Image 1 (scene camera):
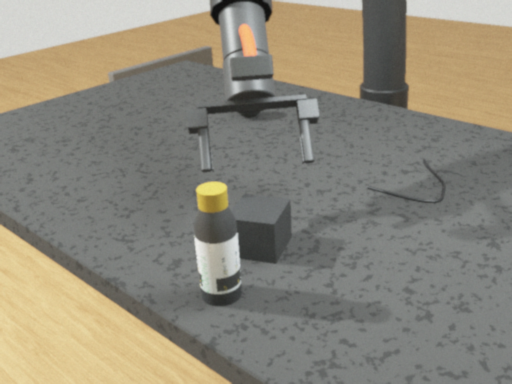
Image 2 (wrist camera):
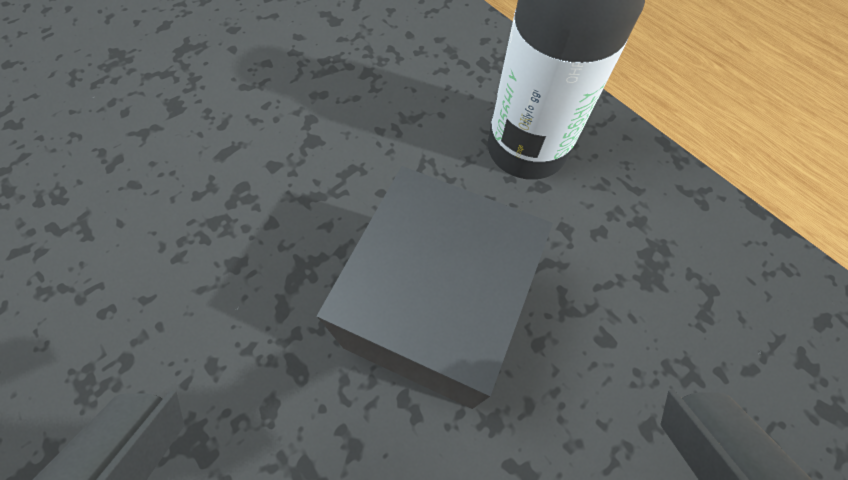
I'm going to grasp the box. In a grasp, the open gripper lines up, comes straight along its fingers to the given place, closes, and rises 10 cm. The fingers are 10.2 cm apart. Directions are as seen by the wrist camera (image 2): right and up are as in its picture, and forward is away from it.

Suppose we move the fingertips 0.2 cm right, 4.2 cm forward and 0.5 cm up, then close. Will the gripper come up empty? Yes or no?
Yes

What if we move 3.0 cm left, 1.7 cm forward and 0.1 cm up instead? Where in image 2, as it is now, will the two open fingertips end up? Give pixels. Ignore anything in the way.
(97, 377) and (505, 377)

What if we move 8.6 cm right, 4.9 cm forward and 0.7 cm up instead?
(532, 328) and (846, 328)

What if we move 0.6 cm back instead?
(165, 419) and (679, 418)

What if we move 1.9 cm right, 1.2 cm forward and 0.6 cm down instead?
(289, 413) and (717, 412)

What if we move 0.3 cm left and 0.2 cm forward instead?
(171, 405) and (642, 405)

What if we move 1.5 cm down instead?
(181, 479) and (663, 478)

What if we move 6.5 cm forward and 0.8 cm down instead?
(282, 359) and (564, 359)
